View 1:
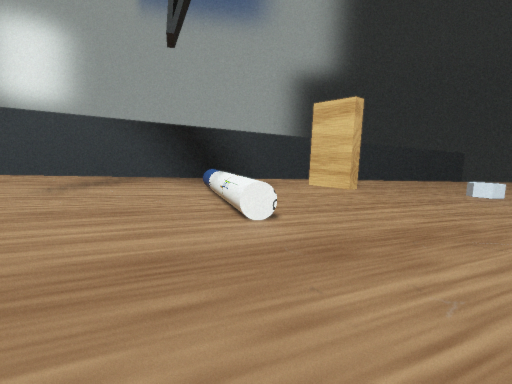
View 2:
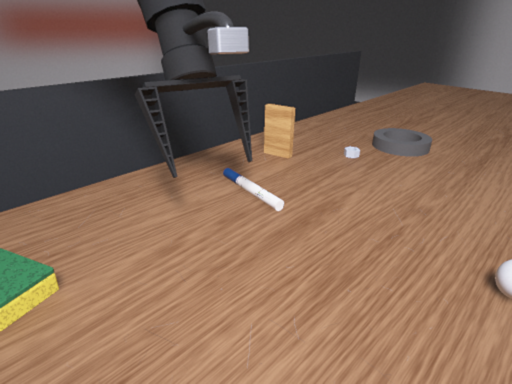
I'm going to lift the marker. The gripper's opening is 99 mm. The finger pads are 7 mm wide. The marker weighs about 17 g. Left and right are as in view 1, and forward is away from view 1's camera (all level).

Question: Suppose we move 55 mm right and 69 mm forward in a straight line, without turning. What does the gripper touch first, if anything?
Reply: Nothing
